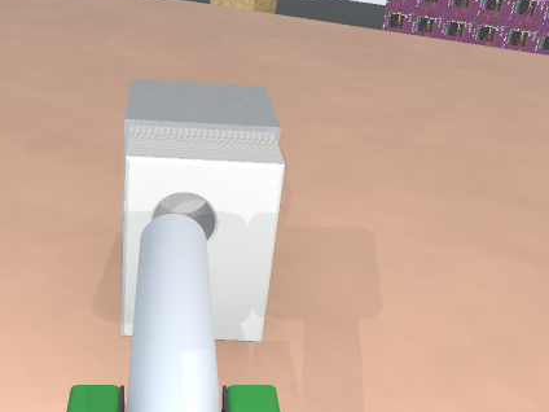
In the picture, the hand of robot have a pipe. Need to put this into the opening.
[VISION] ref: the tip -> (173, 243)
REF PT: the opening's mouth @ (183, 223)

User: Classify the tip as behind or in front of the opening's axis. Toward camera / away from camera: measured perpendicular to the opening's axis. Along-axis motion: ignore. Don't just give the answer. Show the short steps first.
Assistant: Tip at (173, 243), opening at (183, 223)
Gap along the axis ≈ 16.3 mm
Pushed straight in, it lands at (173, 217)
Its miss has a component of 6.1 px toward the viewer
Scale that way ≈ 3.06 px/mm
Offset = 6.1 / 3.06 = 2.0 mm
Final answer: in front
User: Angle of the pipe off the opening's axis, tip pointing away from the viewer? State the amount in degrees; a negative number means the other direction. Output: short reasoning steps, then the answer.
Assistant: If it were straight, the pipe would be seen about 28° from end-on
It's seen about 28° from end-on
Its rear end leans 28 - 28 = 0°
Final answer: 0
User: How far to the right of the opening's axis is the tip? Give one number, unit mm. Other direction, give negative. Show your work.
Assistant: Tip at (173, 243), opening at (183, 223)
Gap along the axis ≈ 16.3 mm
Pushed straight in, it lands at (173, 217)
Its miss has a component of 10.3 px to the left
Scale that way ≈ 3.41 px/mm
Offset = 10.3 / 3.41 = 3.0 mm
Final answer: -3.0
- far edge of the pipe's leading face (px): (173, 272)
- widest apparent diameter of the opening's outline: 63 px
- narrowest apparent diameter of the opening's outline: 56 px
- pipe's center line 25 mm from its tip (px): (173, 292)
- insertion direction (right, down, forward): [0.00, -0.46, 0.89]
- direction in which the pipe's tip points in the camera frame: [0.00, -0.46, 0.89]
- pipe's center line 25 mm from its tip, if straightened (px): (173, 292)
